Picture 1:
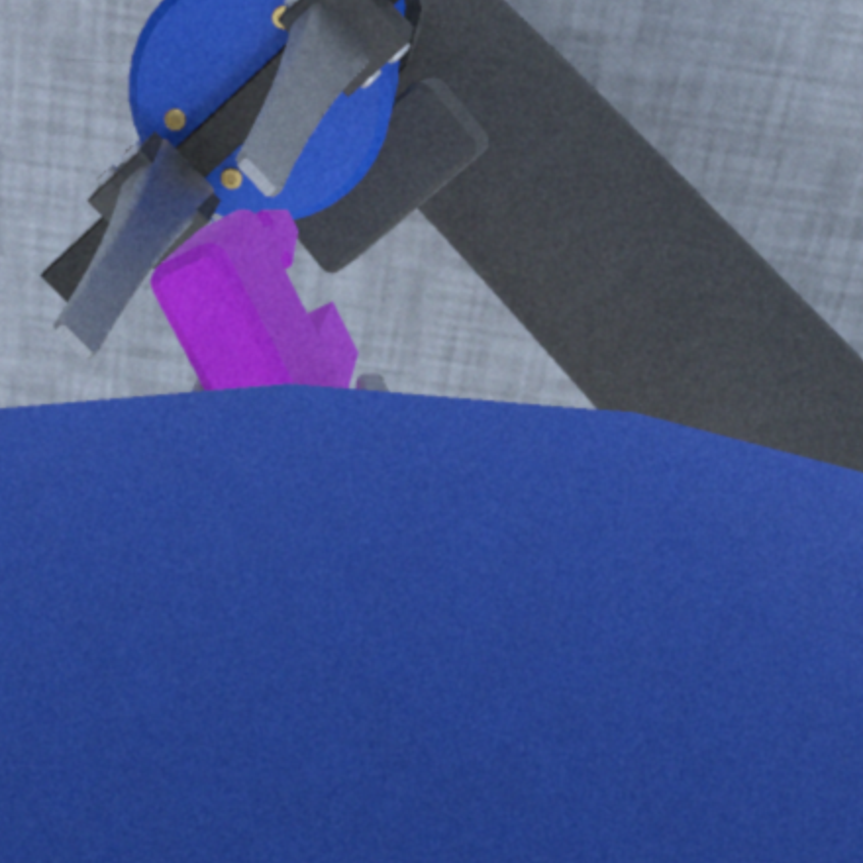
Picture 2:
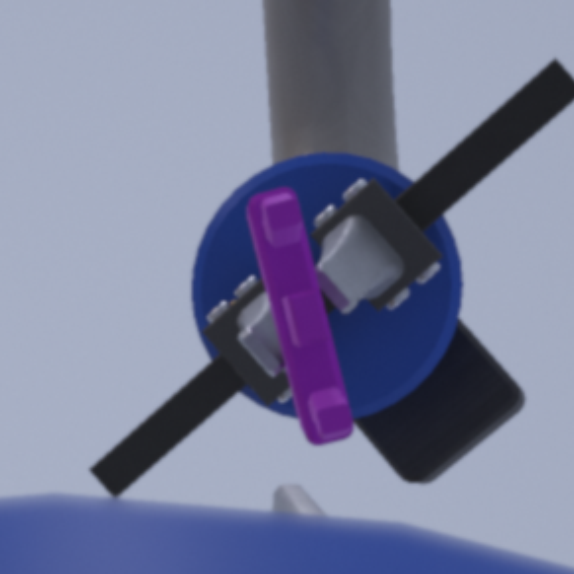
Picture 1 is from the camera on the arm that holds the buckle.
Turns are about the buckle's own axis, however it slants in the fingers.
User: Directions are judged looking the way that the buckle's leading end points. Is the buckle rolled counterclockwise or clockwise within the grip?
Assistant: counterclockwise

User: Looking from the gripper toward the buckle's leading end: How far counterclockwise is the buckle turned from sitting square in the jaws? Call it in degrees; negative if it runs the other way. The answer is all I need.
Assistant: 27
